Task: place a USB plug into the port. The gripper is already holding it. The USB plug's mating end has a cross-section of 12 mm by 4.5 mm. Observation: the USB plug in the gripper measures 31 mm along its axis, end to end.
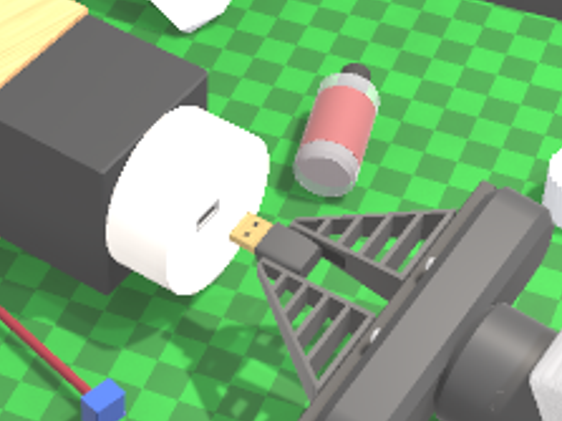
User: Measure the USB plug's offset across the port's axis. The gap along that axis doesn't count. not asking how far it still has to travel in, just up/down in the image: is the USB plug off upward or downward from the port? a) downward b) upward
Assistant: b
